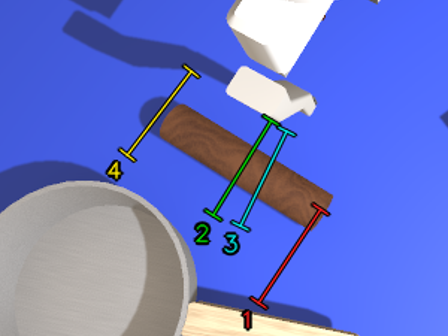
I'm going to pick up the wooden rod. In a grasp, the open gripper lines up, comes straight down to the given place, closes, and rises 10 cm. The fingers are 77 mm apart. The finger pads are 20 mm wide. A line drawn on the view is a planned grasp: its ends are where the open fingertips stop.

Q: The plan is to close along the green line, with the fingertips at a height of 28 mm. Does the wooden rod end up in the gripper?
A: No
